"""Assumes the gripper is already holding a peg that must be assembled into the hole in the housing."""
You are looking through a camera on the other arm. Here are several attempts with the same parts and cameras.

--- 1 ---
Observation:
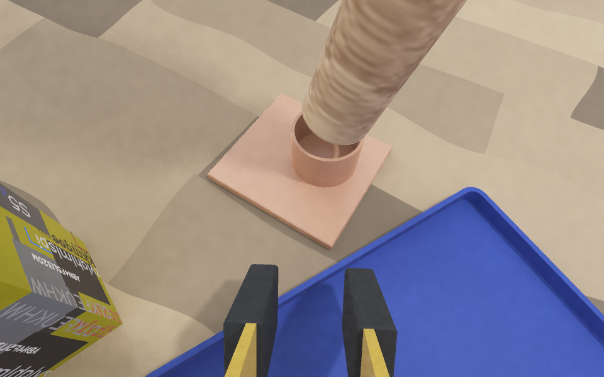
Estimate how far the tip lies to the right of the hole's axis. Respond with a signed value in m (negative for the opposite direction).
0.0027
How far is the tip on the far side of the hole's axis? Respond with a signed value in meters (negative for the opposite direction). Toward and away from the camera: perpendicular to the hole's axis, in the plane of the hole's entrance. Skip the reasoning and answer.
-0.0005
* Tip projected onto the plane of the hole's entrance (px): (333, 132)

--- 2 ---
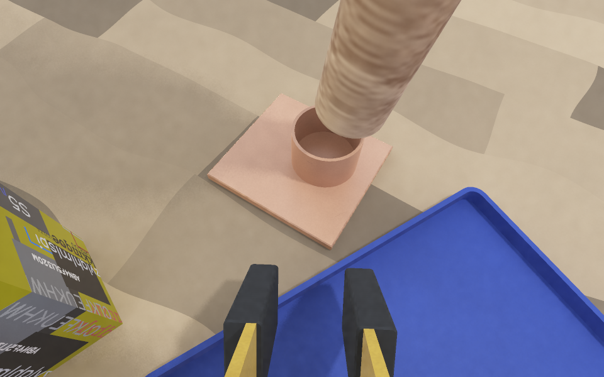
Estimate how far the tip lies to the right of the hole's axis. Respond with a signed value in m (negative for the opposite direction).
0.0082
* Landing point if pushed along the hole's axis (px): (345, 131)

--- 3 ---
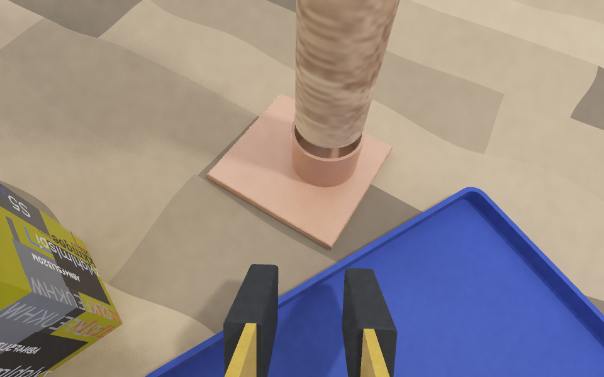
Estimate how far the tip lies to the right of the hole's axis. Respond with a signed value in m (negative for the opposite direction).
0.0000
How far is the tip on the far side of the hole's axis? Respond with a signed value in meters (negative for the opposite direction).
0.0000
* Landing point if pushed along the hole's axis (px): (328, 130)

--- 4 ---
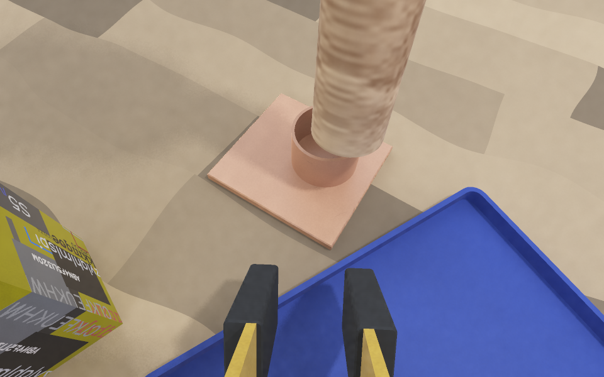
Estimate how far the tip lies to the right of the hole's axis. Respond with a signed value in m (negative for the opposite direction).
0.0085
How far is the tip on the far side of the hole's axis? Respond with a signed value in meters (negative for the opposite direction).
-0.0070
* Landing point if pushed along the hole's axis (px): (344, 145)

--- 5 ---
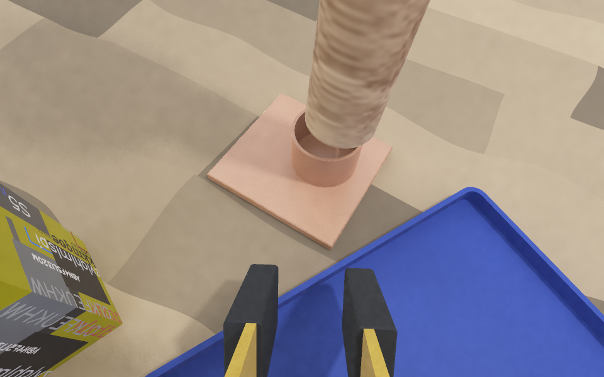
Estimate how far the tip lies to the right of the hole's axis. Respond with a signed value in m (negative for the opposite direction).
0.0048
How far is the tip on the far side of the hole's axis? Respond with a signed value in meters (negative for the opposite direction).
-0.0025
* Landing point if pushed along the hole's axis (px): (337, 136)

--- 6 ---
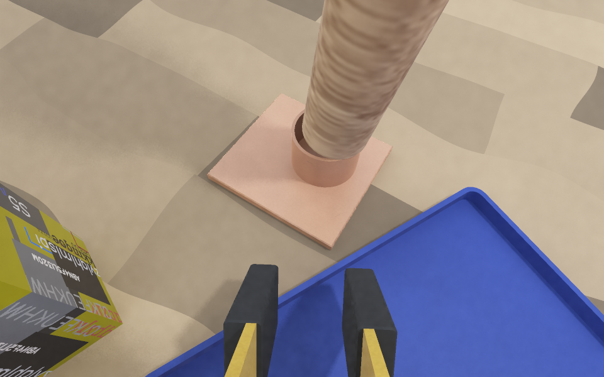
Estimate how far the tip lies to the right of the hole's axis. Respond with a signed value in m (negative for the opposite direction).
0.0034
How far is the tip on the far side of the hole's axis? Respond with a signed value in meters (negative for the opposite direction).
-0.0005
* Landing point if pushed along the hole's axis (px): (335, 132)

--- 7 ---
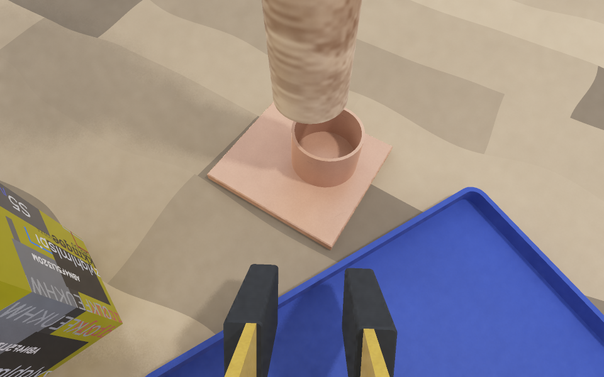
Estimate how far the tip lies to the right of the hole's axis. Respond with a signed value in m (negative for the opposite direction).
-0.0095
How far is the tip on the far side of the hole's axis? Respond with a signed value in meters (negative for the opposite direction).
0.0010
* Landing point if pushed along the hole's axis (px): (308, 127)

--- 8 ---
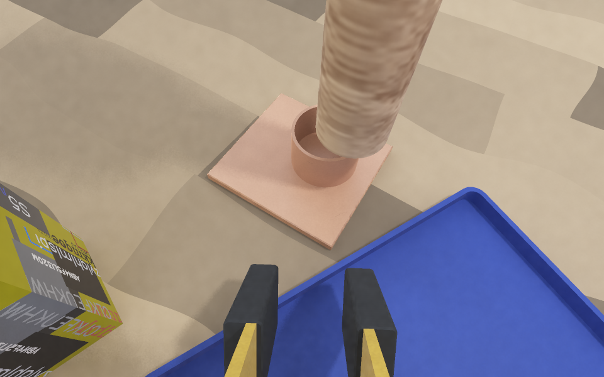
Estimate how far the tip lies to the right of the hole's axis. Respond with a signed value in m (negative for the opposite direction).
0.0103
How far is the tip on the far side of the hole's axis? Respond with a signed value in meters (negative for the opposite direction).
-0.0059
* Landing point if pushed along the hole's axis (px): (348, 144)
